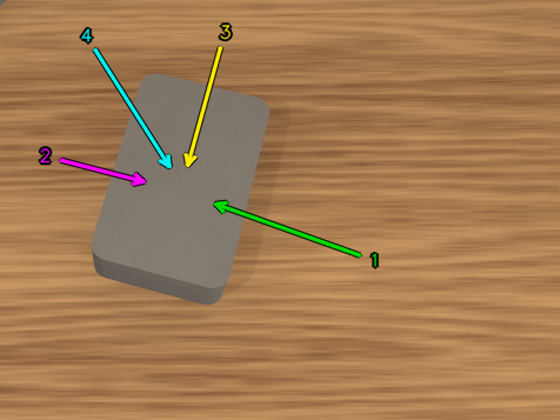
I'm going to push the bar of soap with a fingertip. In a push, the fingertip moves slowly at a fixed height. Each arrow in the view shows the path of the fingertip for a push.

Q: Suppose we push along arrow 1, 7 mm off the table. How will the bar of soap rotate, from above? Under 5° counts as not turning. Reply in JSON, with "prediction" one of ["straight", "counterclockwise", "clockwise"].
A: {"prediction": "straight"}
